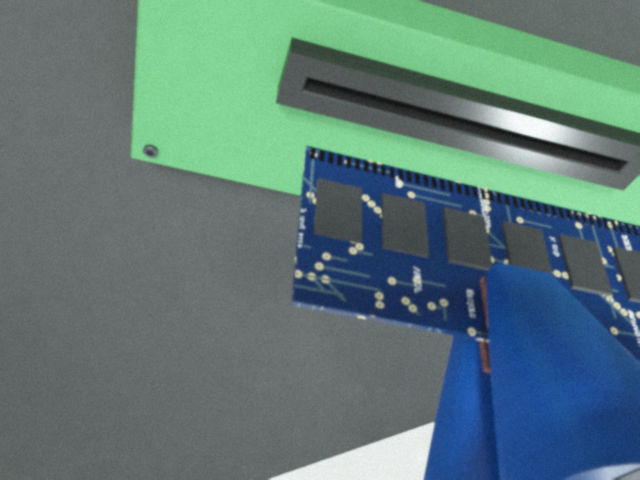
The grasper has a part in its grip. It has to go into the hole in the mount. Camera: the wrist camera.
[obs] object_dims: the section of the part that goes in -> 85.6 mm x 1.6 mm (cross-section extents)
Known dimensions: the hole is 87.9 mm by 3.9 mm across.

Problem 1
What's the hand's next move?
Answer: It's lined up and straight, so push it straight in.
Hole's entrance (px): [473, 128]
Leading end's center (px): [484, 190]
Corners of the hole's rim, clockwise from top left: [307, 78], [629, 162], [619, 172], [303, 91]
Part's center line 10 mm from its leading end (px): [490, 223]
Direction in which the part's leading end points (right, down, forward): [0.04, -0.79, 0.61]
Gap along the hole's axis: 21.1 mm
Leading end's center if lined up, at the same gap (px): [484, 190]
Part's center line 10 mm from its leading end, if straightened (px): [490, 223]
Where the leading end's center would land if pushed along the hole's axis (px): [474, 128]
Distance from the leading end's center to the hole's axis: 0.1 mm
